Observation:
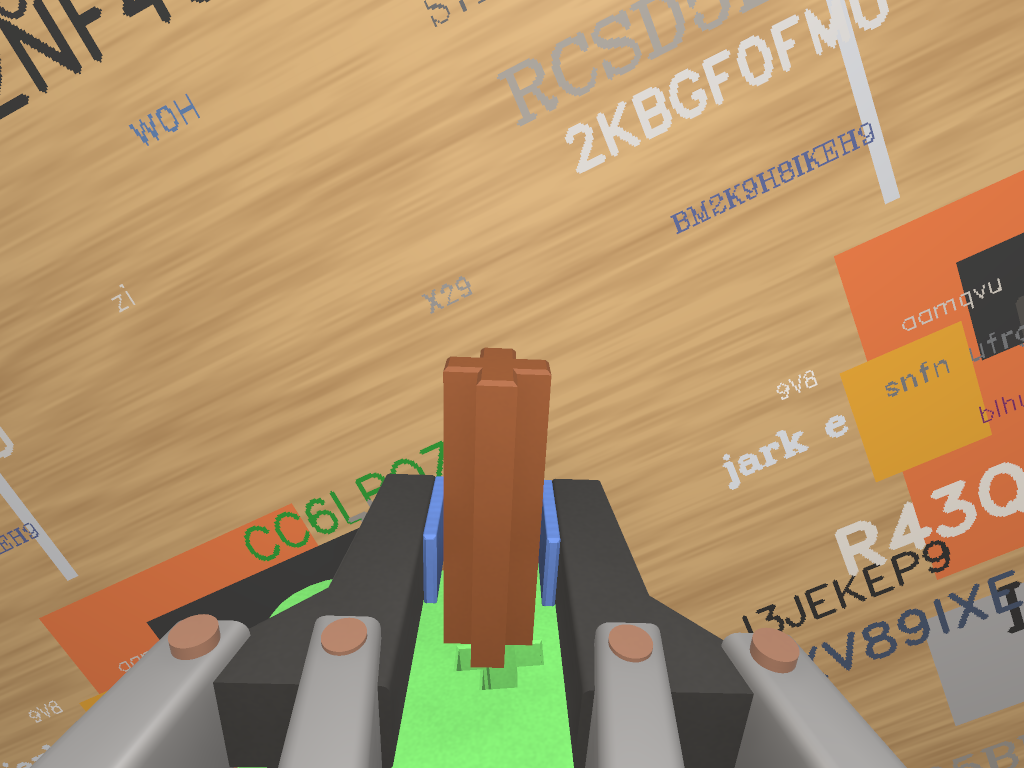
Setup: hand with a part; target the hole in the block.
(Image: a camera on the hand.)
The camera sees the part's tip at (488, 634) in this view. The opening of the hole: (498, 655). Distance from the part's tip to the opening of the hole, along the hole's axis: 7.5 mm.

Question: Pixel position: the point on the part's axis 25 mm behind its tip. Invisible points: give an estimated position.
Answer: (492, 515)

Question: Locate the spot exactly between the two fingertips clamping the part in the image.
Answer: (492, 507)

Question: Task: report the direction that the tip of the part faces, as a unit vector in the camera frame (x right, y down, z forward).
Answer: [-0.04, 0.93, 0.36]

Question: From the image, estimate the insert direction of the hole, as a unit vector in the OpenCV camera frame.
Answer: [0.08, 0.96, 0.26]

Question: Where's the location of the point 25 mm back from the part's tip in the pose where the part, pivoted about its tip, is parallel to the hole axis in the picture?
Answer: (475, 506)

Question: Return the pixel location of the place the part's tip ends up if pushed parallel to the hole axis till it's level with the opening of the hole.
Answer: (492, 670)

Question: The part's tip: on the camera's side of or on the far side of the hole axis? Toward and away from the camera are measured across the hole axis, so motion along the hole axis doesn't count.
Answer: camera's side

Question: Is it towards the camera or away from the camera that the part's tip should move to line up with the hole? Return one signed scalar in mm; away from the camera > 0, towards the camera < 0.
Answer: 3.6

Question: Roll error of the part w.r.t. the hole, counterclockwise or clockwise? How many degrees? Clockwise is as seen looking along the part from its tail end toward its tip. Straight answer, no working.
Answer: 0°

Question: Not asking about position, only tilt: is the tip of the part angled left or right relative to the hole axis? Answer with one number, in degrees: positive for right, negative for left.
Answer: -6

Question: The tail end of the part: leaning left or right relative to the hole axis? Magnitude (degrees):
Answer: 6° right

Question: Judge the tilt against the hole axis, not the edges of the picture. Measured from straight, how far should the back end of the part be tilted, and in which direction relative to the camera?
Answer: 7°, away from the camera

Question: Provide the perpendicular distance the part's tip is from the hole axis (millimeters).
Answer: 3.9
